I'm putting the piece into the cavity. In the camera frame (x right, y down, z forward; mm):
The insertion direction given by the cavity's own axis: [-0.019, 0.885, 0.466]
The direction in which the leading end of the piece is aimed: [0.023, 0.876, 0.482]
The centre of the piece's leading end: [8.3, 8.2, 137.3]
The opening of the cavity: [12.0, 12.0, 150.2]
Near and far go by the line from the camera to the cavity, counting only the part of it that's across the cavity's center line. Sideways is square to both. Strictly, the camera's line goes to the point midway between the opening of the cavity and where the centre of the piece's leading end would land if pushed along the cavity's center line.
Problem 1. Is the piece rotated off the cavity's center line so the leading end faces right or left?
Right

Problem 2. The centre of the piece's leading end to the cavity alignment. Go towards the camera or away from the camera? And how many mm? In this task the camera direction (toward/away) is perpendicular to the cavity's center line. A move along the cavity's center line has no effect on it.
Away, 10.0 mm

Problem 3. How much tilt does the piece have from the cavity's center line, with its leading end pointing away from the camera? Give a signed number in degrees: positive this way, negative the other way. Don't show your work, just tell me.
1

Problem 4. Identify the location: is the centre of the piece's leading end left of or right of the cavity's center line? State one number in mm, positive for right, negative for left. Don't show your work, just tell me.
-3.0
